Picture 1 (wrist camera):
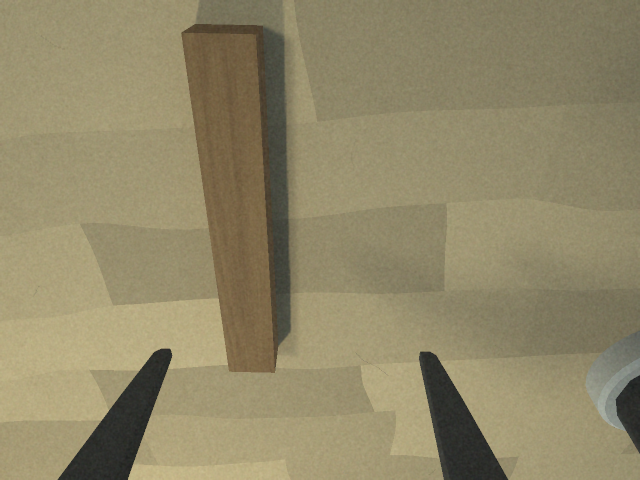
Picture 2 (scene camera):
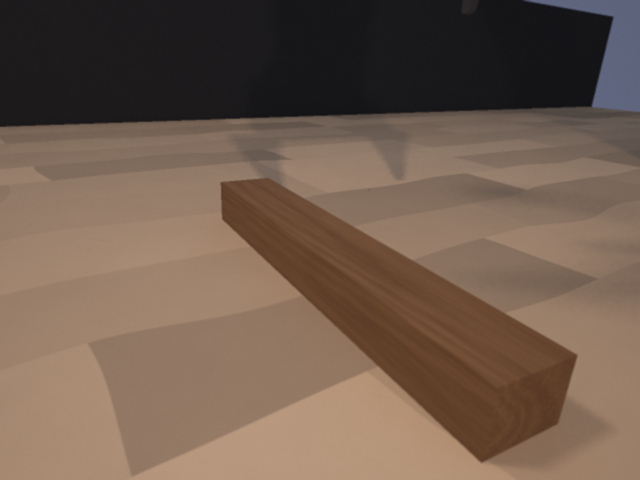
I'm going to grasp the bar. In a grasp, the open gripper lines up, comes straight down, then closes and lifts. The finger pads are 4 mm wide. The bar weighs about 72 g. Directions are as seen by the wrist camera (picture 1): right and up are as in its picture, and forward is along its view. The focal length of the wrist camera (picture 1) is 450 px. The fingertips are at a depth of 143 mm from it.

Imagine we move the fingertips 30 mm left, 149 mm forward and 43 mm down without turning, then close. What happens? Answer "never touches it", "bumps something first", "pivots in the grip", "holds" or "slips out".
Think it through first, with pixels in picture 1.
Open fingertips: (200, 361) and (322, 363)
Their height above the table: 9 mm
Way in: clear.
Between the pads: nothing. They close 3 mm to the side of it.
Answer: never touches it

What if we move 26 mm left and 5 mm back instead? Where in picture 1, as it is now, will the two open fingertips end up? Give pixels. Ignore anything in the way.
(81, 356) and (337, 359)

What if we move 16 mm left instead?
(122, 352) and (369, 355)

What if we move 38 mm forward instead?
(202, 329) and (398, 331)

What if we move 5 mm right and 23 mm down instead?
(186, 423) and (433, 427)

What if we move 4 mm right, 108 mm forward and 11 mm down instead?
(241, 324) and (382, 325)

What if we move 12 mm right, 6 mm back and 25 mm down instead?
(203, 436) and (461, 440)
